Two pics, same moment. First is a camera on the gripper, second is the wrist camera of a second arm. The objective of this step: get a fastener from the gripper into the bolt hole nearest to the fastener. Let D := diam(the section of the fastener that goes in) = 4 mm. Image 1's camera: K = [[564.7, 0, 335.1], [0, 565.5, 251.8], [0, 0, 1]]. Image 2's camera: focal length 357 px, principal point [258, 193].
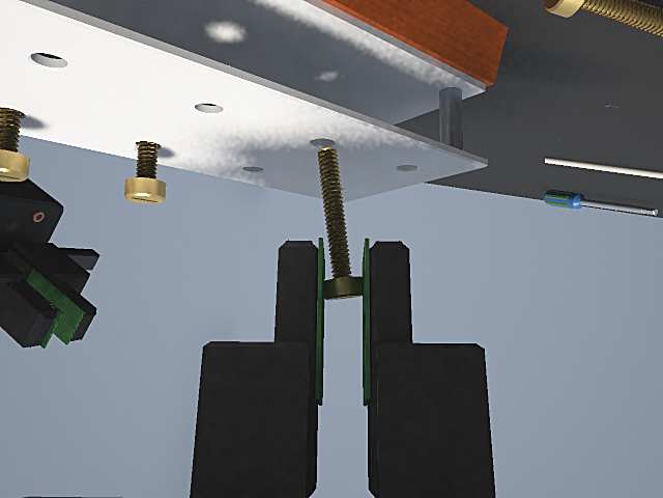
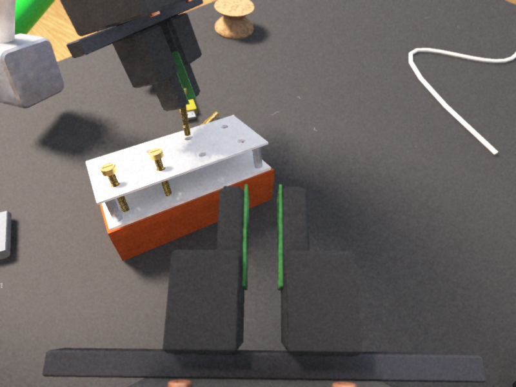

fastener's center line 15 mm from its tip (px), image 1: [336, 226]
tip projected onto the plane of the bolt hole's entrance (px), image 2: [188, 137]
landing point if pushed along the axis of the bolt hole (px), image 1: [326, 142]
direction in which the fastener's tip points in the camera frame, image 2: [0.06, 0.87, 0.50]

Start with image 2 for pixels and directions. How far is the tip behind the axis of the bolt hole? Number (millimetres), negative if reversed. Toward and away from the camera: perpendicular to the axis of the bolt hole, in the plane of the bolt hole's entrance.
1.1

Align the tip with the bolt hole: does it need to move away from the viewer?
no
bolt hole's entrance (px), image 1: [322, 143]
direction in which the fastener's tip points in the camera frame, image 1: [-0.12, -0.98, 0.14]
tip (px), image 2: [187, 135]
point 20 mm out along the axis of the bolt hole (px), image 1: [321, 245]
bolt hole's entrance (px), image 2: [188, 138]
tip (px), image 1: [326, 150]
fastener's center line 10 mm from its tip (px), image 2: [185, 119]

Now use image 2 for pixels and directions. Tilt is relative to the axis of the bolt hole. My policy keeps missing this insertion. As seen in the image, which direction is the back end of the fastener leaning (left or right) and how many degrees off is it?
Right, 4 degrees

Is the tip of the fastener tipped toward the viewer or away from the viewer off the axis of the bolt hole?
toward

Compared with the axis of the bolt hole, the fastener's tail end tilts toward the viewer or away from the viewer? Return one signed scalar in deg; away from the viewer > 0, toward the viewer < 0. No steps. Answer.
6
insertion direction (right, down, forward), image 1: [0.01, -0.99, 0.14]
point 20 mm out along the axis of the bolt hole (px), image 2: [180, 107]

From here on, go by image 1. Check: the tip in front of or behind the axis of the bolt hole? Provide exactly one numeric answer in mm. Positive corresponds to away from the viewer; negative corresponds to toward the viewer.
-0.6

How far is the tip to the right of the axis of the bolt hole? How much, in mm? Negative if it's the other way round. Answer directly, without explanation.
0.9
